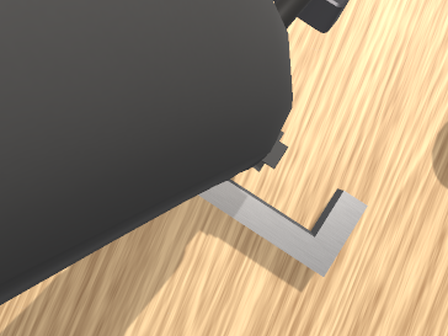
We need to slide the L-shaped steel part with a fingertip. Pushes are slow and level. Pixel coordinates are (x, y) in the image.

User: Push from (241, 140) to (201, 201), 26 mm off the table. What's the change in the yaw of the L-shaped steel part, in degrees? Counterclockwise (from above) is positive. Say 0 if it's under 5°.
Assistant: 22
